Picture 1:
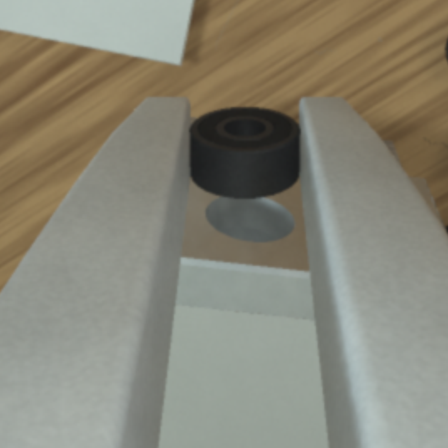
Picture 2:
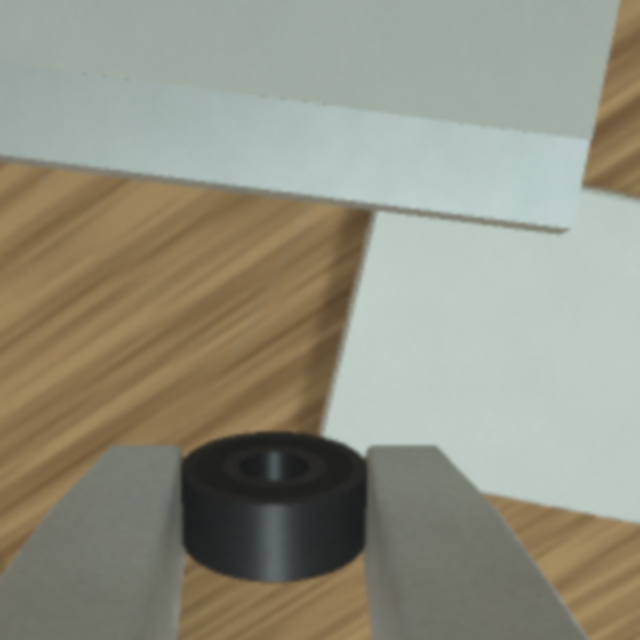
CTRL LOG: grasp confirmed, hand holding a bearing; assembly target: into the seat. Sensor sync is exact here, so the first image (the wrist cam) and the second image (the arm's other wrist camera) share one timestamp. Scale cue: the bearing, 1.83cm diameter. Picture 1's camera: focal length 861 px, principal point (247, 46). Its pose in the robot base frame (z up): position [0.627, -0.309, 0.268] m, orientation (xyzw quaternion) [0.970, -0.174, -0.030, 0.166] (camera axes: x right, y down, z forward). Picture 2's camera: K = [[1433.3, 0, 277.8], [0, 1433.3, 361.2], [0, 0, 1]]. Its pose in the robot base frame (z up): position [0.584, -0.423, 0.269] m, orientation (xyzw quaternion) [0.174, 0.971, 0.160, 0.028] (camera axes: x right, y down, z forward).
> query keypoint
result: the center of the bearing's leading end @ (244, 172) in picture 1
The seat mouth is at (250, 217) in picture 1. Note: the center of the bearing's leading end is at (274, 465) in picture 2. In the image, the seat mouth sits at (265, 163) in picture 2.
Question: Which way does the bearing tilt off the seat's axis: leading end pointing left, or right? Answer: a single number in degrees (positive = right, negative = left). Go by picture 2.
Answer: -8
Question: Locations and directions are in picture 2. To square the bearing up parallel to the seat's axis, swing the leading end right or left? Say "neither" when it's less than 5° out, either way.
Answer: right
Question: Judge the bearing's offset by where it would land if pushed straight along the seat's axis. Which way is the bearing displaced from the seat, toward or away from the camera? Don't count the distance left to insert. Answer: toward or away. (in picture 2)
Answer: toward
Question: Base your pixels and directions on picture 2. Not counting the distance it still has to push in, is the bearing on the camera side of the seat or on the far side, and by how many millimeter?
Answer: On the camera side, 27 mm.
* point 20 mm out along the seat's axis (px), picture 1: (263, 129)
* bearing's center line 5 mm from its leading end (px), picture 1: (244, 144)
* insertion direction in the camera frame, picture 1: [-0.13, 0.94, 0.33]
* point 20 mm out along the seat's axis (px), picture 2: (243, 334)
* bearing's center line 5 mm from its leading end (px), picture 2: (274, 512)
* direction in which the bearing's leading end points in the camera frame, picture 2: [0.00, -0.95, -0.33]
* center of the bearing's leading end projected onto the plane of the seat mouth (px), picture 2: (308, 224)
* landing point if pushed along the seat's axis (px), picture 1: (227, 294)
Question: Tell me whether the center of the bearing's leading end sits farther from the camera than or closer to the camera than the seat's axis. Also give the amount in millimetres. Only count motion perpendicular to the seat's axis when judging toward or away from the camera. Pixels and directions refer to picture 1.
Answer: closer, 28 mm
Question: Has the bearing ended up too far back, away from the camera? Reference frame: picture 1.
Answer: No
